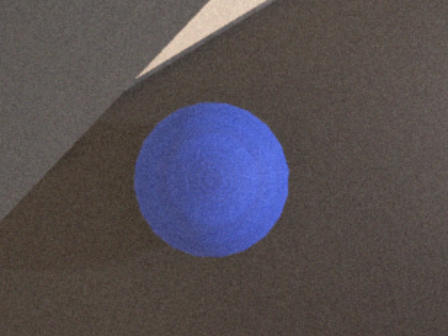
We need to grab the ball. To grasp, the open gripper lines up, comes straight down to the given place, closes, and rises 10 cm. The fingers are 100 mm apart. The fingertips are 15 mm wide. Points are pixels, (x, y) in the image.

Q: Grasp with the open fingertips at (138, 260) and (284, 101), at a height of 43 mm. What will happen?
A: It's held firmly, and lifts cleanly.
